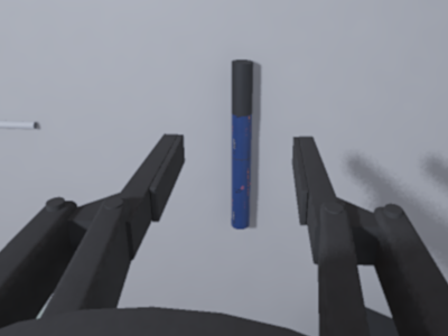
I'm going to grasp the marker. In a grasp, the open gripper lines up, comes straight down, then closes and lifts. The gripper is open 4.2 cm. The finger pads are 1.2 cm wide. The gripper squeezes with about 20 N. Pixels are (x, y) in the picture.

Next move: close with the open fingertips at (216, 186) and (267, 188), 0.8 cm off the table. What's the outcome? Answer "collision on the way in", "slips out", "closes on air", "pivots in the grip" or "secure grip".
secure grip
